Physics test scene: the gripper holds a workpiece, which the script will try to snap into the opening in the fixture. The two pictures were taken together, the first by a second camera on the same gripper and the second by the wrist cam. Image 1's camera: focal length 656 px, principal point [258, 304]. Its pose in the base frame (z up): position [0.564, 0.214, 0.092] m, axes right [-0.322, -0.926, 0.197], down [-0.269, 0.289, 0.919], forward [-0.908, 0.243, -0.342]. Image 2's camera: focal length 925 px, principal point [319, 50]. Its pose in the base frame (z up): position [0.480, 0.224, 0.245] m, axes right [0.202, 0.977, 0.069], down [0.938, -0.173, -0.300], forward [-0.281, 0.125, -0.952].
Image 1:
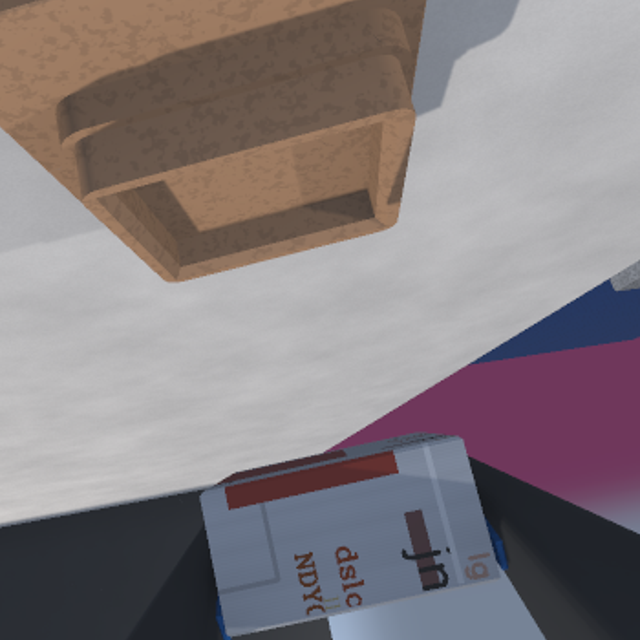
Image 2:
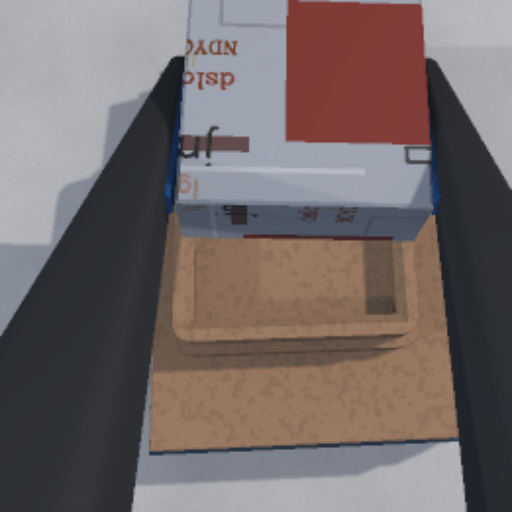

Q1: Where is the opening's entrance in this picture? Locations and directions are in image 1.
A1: [265, 214]
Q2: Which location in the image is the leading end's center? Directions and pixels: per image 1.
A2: [327, 457]
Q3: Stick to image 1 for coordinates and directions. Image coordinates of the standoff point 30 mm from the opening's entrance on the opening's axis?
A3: [302, 369]
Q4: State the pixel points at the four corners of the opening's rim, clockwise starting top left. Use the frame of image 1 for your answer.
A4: [111, 199], [387, 126], [377, 225], [182, 275]
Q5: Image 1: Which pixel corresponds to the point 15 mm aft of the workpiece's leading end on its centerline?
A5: [347, 544]
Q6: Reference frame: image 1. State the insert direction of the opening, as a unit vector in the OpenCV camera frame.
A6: [-0.21, -0.94, 0.25]
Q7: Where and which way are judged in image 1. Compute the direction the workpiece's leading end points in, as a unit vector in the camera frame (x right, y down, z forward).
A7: [-0.21, -0.96, 0.19]
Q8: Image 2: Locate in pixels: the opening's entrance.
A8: [293, 214]
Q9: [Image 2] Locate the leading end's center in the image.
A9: [299, 132]
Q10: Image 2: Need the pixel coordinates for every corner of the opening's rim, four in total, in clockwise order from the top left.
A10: [195, 123], [384, 120], [398, 312], [193, 319]
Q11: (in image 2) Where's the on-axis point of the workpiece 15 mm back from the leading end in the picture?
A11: [304, 100]
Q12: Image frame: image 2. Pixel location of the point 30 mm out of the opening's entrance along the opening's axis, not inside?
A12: [299, 180]
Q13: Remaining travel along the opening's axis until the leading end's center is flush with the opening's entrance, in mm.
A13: 45.6 mm
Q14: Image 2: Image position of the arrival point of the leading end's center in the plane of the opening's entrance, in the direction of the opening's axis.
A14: [290, 193]
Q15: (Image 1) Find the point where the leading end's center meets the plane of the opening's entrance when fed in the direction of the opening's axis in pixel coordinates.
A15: [271, 223]
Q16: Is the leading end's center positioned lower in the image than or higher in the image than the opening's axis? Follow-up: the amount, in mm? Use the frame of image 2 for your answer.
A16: 4.9 mm higher
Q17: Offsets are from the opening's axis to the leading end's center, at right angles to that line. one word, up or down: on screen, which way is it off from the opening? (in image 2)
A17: up
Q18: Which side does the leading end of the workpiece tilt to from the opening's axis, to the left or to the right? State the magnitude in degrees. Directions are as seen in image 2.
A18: 0°
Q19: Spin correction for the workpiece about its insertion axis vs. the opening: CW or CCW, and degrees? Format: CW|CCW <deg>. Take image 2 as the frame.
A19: CCW 2
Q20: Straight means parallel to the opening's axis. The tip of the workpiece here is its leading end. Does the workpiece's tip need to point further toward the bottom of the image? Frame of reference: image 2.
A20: No
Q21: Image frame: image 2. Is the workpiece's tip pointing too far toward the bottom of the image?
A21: Yes
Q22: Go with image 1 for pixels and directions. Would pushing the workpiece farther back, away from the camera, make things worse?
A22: Yes
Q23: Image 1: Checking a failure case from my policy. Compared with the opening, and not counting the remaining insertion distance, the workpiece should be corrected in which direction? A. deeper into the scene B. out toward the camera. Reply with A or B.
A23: B
